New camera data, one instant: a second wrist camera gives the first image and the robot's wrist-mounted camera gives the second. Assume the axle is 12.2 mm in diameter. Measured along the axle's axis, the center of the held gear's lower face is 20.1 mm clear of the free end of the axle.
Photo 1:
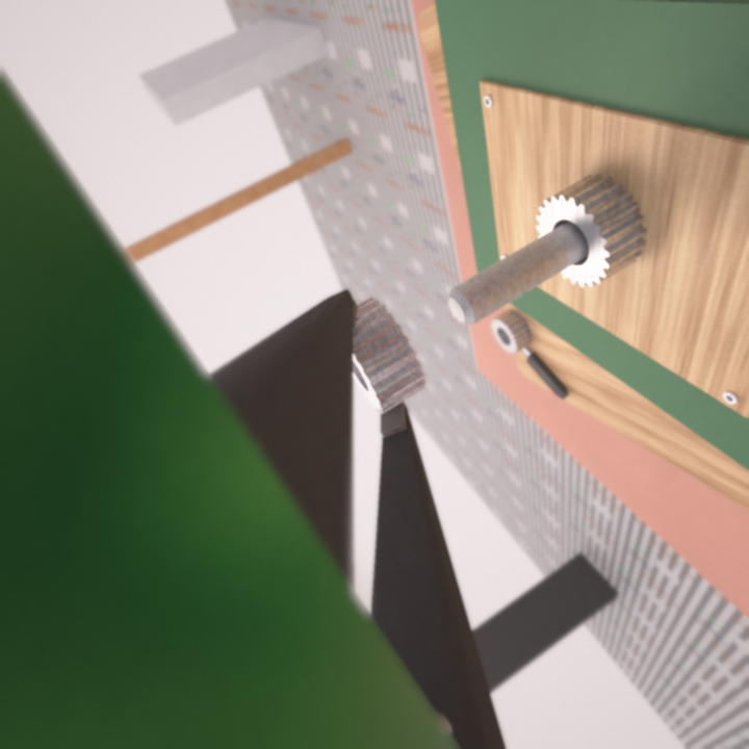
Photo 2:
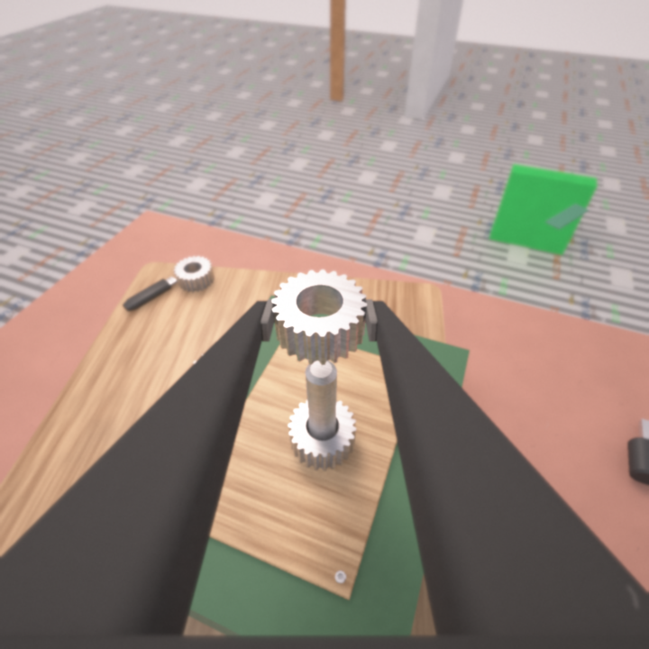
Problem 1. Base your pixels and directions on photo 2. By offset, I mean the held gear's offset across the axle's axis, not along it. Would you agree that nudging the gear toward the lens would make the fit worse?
No
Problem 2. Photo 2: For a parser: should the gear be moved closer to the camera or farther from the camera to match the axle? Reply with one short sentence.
It should be moved closer to the camera.
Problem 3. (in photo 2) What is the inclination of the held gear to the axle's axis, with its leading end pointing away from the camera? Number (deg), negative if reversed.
0
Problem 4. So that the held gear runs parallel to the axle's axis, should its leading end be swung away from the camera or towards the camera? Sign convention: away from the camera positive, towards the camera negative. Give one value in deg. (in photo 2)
0
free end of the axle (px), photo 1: x=456, y=310
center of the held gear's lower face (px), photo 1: x=396, y=343
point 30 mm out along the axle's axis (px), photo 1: x=368, y=362
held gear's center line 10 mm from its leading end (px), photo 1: x=366, y=360
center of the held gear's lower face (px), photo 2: x=320, y=330
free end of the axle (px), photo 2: x=321, y=368
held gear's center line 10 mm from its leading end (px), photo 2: x=319, y=309
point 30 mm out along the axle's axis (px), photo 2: x=320, y=313
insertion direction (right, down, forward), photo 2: [0.00, 0.68, 0.73]
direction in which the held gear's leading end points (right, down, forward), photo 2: [0.01, 0.68, 0.73]
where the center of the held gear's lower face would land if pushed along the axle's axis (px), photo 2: x=321, y=365
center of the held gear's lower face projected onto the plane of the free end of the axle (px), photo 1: x=453, y=309
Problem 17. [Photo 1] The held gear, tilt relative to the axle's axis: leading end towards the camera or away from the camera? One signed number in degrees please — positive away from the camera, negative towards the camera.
0
